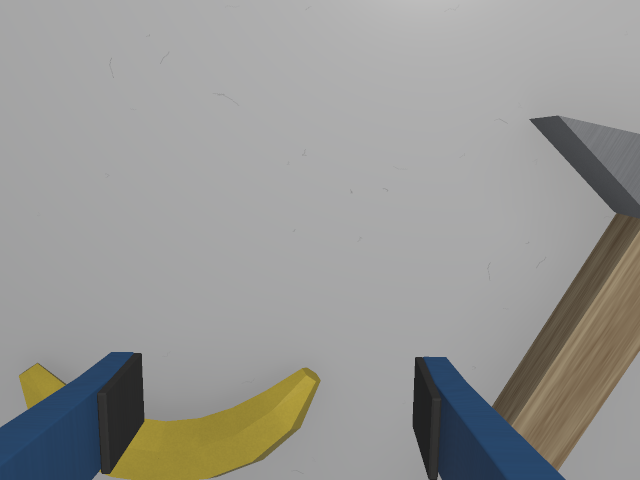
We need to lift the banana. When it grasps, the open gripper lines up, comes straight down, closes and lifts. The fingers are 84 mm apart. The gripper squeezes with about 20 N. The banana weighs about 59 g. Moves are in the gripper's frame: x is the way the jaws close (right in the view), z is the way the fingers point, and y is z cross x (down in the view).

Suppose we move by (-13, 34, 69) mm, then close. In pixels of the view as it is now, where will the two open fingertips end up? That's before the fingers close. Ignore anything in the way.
(167, 393) and (357, 396)

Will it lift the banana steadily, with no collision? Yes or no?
No

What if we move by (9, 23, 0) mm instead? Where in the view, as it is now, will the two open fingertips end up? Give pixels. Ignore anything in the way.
(175, 454) and (439, 459)

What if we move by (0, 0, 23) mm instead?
(164, 359) and (403, 363)
